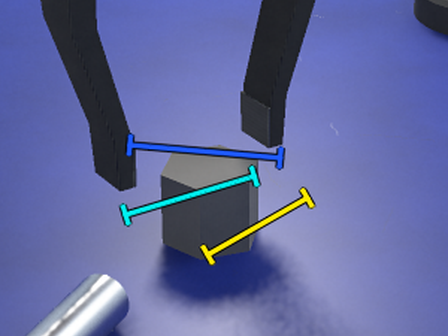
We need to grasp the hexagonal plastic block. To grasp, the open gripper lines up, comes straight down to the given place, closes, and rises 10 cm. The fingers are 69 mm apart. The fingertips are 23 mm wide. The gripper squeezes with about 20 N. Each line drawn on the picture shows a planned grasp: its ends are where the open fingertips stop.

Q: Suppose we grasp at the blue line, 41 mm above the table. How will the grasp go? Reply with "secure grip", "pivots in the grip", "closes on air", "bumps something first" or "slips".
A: closes on air
